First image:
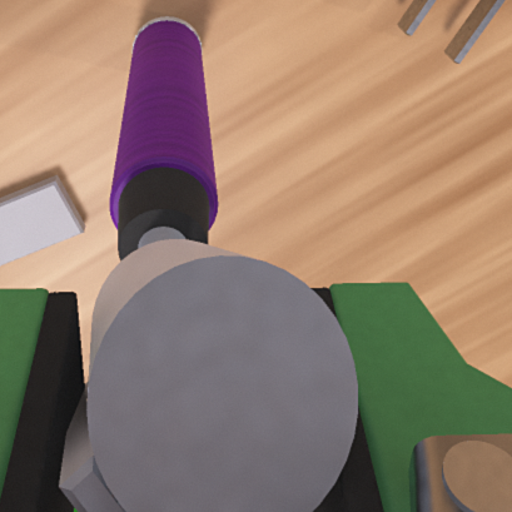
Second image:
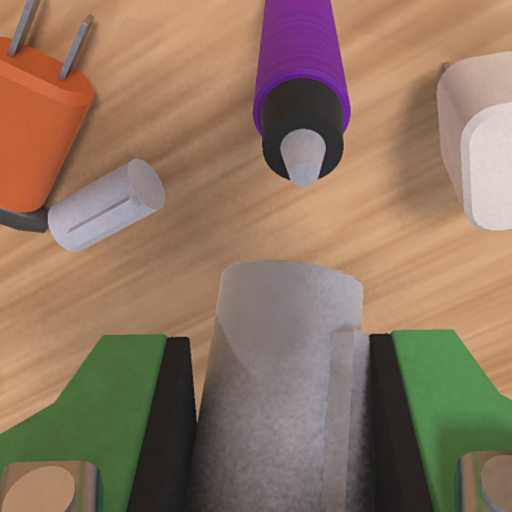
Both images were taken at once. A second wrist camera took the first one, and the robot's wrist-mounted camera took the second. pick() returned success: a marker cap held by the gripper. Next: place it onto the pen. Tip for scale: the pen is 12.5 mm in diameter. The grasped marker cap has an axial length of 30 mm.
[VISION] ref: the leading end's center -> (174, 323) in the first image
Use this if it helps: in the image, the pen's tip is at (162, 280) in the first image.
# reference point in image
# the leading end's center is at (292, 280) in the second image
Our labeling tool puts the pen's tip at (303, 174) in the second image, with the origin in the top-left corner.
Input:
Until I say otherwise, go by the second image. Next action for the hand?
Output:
Tilt the marker cap's rear end 6.7° to the right and 30.8° toward the viewer, pivoting on its leading end. Move the marker cap 2 mm to the right and 5 mm toward the viewer. Then slide it straight on.
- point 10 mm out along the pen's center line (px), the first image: (161, 339)
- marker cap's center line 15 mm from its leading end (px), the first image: (194, 351)
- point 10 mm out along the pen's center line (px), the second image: (305, 224)
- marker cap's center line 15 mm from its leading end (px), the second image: (277, 426)
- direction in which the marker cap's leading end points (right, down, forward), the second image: [0.10, -0.88, 0.47]
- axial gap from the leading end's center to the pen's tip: 14 mm
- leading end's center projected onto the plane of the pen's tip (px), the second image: (292, 206)
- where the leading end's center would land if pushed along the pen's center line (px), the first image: (174, 242)
